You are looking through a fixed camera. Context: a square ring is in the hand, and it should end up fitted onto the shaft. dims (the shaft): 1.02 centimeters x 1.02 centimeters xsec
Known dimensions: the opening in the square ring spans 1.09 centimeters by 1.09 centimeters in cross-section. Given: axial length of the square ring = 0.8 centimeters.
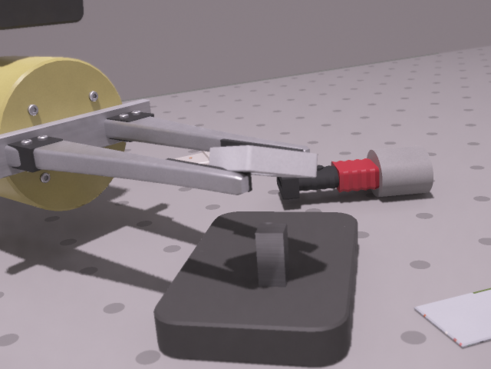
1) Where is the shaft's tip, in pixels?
(271,227)
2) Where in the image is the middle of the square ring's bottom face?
(261,174)
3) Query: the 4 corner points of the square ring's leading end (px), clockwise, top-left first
(206,170), (247,170), (317,177), (272,176)
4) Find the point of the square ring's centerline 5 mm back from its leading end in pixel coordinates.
(262,160)
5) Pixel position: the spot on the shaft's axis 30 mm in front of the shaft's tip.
(266,149)
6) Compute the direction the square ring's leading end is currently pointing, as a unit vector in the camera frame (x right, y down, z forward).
[-0.08, 1.00, -0.02]
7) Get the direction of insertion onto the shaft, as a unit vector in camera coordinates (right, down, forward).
[0.07, 0.95, 0.31]
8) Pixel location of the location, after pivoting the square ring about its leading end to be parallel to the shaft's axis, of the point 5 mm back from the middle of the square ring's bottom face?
(260,160)
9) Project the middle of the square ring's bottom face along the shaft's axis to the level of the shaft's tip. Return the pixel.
(264,227)
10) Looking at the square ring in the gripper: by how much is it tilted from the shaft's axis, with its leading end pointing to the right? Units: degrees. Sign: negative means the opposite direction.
-8
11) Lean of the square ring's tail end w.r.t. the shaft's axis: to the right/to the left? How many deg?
8° right
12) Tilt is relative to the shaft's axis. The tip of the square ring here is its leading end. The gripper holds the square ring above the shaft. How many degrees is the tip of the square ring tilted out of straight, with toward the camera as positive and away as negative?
+19°
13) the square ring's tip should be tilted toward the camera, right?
no
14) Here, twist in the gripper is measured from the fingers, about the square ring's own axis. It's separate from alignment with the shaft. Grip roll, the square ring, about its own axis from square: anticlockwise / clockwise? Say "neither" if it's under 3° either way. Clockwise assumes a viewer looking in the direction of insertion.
clockwise
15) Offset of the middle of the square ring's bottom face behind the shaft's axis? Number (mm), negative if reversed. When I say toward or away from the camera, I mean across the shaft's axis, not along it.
0.9
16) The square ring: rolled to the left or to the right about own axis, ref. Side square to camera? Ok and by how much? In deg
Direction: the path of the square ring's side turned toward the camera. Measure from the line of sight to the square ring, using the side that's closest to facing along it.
32° right
